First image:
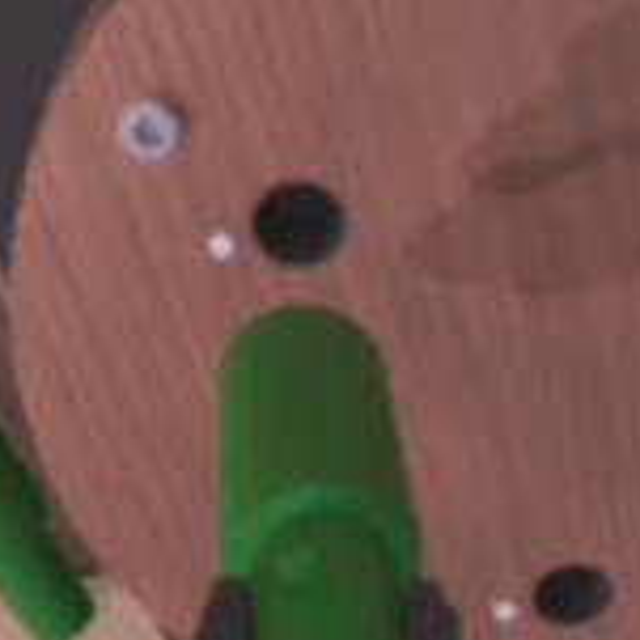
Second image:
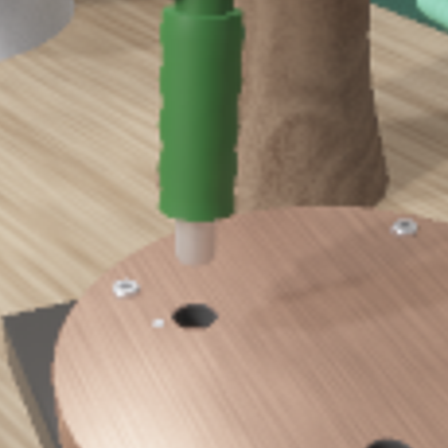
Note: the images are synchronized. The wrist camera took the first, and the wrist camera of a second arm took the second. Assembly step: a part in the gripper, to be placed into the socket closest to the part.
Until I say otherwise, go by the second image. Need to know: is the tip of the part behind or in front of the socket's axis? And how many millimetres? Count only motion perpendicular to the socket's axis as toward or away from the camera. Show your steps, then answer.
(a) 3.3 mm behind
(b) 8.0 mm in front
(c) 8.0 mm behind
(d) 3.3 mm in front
The second image: tip at (195, 260), socket at (194, 316)
The first image: tip at (296, 344), socket at (299, 225)
Let g be the gap along the axis, d the offset away from the second image's camera, and s the offset to the right in the second image
s ≈ 0.3 mm
In the second image it looks 9.8 mm out along the axis: 0.82 g + 0.57 d = 9.8
In the first image it looks 9.6 mm out along the axis: 0.47 g - 0.88 d + 0.04 s = 9.6
Solving: g = 14.2 mm, d = -3.3 mm
Answer: d
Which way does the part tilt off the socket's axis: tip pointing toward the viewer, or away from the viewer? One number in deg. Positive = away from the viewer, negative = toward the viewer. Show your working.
If it were straight, the part would be seen about 58° from end-on
It's seen about 69° from end-on
Its back end leans 69 - 58 = 11° away from the viewer, so its tip points toward the viewer
Answer: -11
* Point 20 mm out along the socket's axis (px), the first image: (295, 348)
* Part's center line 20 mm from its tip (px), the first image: (307, 442)
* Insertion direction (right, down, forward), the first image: [0.01, -0.68, 0.74]
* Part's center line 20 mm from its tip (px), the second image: (198, 145)
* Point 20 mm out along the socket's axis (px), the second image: (193, 221)
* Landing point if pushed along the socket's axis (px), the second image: (196, 326)
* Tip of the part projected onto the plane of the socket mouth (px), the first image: (299, 257)
